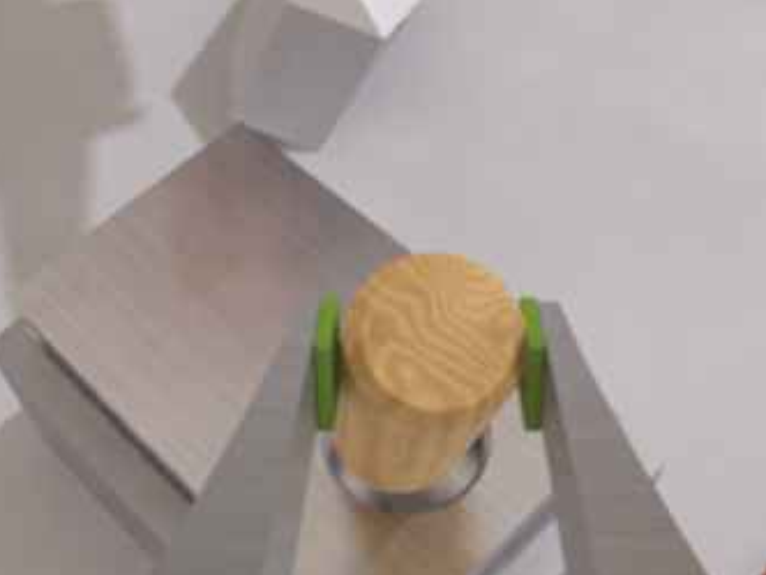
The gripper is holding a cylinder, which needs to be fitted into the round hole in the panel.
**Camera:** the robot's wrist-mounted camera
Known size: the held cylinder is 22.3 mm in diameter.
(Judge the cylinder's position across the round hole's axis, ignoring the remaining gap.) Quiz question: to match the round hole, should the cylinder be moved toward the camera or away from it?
Away from it
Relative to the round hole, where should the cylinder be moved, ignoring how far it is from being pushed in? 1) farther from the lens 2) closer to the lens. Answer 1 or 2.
1
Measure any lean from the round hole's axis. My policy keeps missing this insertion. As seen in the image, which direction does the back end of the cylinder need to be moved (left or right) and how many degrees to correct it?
Left, 6 degrees
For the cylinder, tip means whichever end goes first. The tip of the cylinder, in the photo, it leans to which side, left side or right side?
left
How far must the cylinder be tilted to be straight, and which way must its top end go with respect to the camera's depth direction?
16 degrees, top end away from the camera
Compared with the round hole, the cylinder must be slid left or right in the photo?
Right
